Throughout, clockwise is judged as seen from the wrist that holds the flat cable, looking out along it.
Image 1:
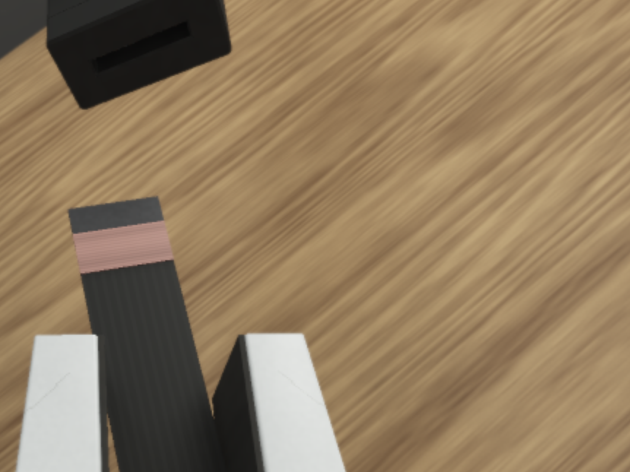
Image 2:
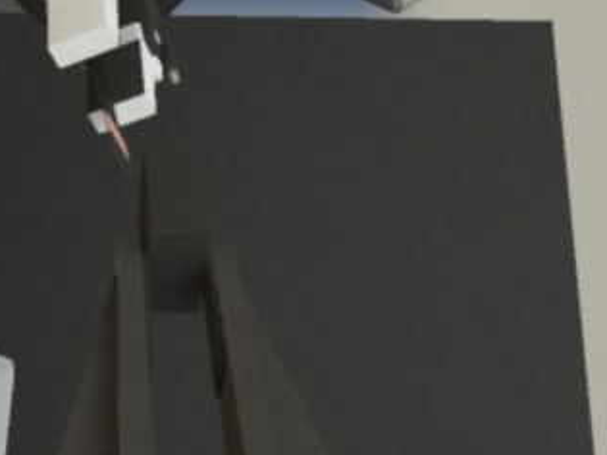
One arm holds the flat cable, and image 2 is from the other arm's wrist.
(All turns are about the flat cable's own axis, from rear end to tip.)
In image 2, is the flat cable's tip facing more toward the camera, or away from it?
Toward
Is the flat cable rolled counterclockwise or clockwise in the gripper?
Counterclockwise
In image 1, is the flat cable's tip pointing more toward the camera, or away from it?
Away
